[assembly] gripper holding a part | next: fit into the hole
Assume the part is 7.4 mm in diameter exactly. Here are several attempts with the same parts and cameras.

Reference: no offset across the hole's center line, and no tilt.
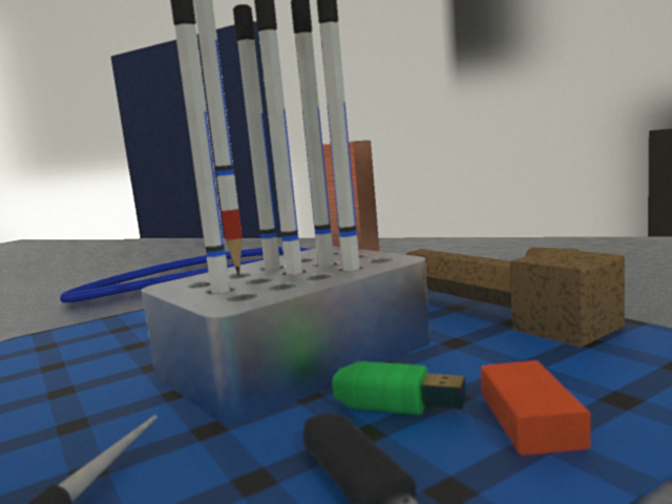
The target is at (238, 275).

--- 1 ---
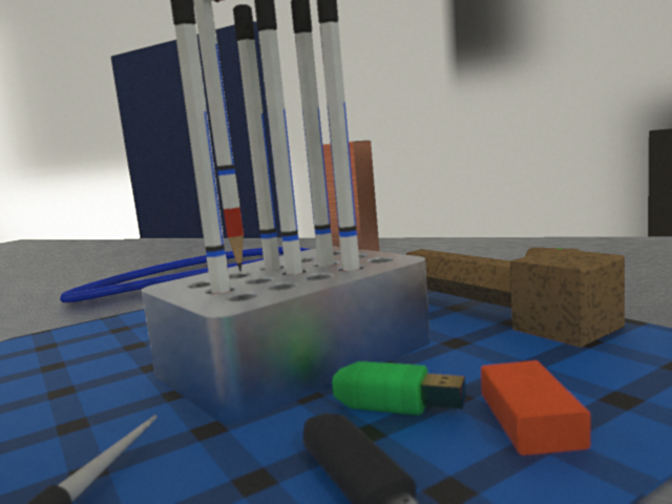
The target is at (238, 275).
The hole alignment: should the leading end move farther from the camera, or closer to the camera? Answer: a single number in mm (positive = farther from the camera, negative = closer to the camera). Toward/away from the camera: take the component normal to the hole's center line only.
-7
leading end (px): (240, 271)
